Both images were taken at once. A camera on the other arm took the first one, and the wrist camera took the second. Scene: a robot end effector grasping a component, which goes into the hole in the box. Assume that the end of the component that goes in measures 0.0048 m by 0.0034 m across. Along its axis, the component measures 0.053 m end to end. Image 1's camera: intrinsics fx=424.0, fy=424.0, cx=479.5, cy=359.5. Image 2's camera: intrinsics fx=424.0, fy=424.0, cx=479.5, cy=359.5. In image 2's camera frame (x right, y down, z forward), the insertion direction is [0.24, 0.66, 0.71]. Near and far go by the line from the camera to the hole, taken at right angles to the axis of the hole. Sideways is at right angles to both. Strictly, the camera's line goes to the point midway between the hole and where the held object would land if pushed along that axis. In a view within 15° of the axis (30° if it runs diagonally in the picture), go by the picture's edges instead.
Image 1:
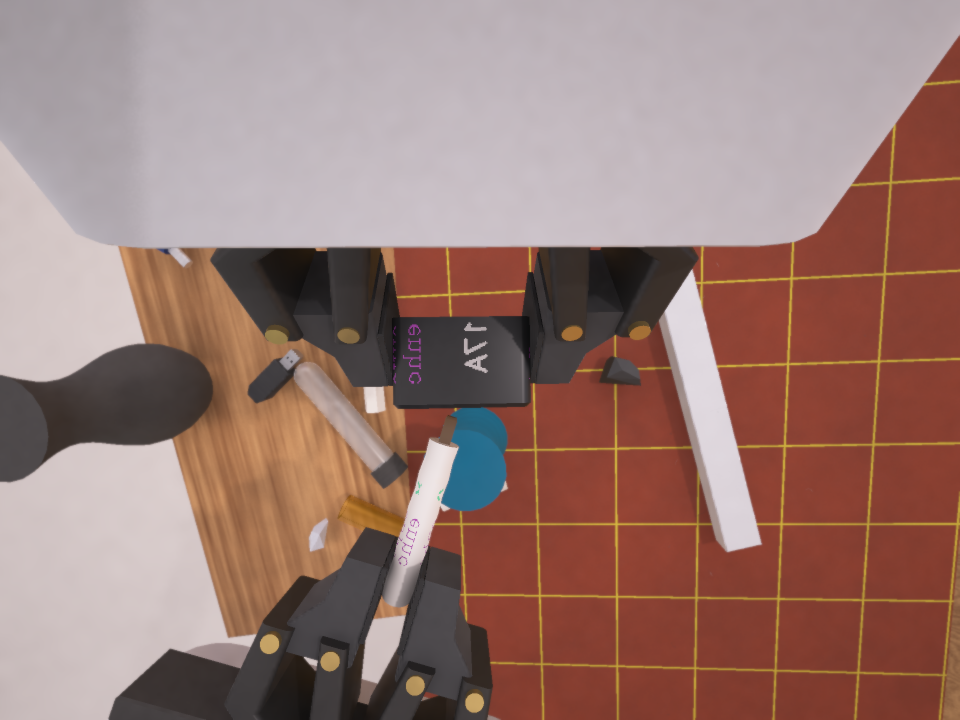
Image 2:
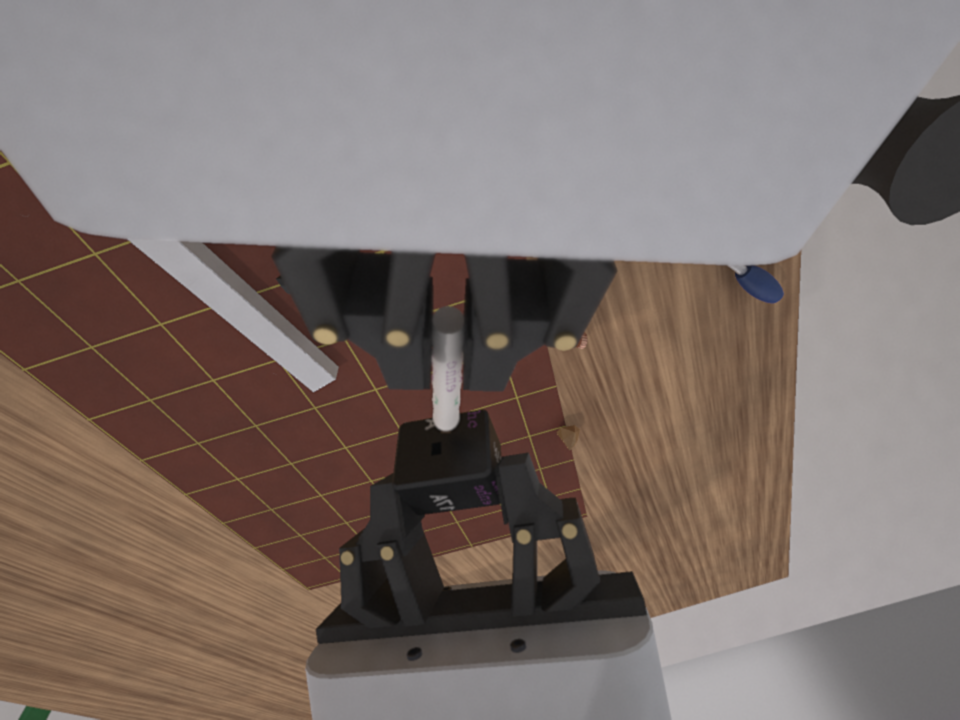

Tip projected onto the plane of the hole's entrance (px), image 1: x=452, y=402

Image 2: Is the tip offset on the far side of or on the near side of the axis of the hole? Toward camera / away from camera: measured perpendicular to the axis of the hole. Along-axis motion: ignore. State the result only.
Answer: Far side

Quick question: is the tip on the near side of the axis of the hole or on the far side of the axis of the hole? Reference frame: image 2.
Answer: Far side

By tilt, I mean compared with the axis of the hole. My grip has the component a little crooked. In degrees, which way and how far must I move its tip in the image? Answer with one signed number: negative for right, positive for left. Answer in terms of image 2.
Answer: -15°

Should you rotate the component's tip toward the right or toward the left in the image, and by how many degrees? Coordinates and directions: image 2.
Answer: Toward the right, 15°

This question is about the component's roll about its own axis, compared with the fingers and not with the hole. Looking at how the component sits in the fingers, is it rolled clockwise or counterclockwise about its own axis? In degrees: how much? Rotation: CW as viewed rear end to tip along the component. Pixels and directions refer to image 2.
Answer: 0°

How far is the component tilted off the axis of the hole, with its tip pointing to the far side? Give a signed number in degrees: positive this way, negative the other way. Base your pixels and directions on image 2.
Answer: 11

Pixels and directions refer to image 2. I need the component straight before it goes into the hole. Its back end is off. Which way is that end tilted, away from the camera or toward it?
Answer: Toward the camera.
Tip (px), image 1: x=452, y=416
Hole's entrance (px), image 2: x=436, y=448
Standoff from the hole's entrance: 4.2 mm
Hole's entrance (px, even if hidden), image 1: x=468, y=403
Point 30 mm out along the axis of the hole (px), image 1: x=469, y=511
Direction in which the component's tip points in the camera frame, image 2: [-0.07, 0.65, 0.75]
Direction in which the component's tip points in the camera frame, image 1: [0.30, -0.95, 0.07]
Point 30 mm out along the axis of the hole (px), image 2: x=405, y=398
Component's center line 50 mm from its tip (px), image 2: x=448, y=327
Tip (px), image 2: x=445, y=428
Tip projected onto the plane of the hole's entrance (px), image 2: x=449, y=434

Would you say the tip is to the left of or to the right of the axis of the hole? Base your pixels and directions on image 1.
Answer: Left
